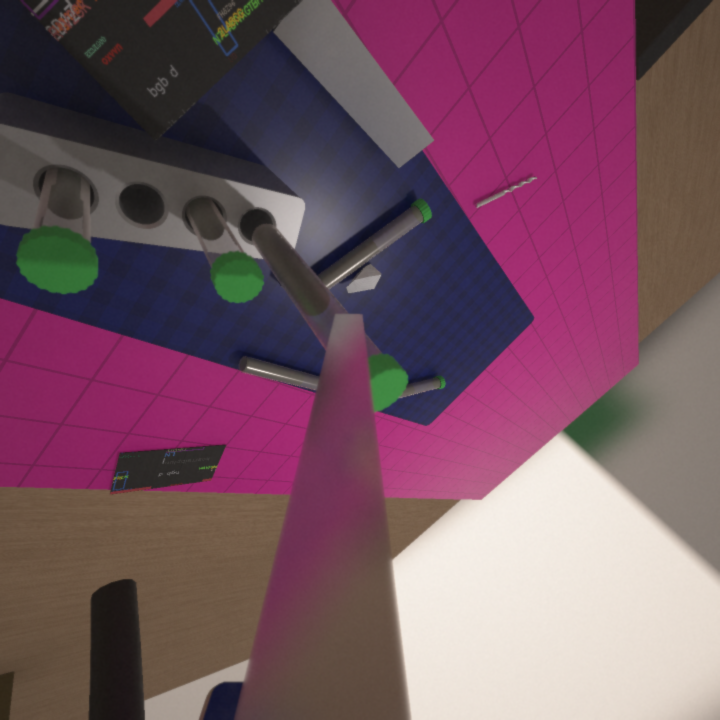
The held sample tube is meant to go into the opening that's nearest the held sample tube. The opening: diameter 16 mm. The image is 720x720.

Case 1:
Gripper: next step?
It's lined up and straight, so guide it straight in.
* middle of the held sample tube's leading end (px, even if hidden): (265, 237)
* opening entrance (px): (257, 227)
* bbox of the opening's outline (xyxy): [240, 210, 273, 243]
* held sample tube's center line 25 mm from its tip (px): (284, 261)
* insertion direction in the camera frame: [-0.47, -0.62, 0.62]
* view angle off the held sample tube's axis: 28°
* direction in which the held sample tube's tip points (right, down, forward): [-0.47, -0.62, 0.63]
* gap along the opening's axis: 0.012 m
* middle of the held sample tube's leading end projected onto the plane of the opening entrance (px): (258, 227)
